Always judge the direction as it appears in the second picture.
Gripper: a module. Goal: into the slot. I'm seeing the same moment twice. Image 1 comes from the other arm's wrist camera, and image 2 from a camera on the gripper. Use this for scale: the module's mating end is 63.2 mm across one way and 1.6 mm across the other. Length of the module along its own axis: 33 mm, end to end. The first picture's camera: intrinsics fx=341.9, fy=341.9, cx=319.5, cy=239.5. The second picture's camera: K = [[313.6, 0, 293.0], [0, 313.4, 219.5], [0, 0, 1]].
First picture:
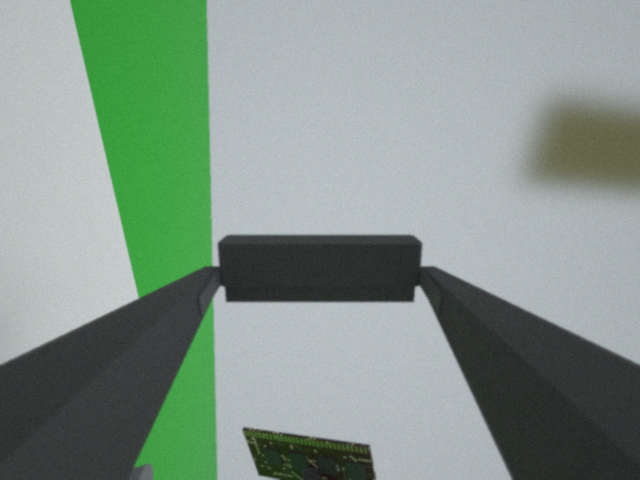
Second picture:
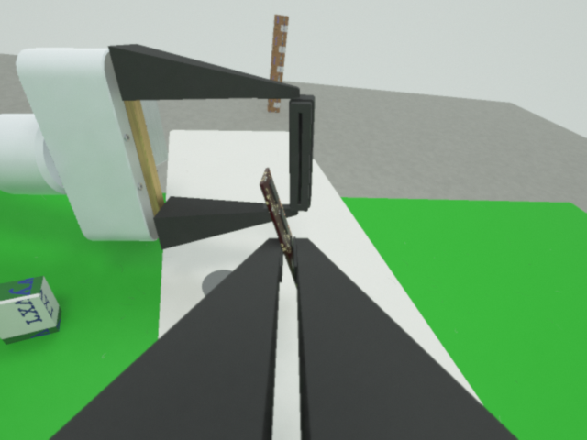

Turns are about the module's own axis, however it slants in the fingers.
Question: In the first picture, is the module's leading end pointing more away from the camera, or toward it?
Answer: Toward
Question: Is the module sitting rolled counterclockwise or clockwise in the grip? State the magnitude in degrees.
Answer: Counterclockwise, 18°
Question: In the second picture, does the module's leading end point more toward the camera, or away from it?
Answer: Away
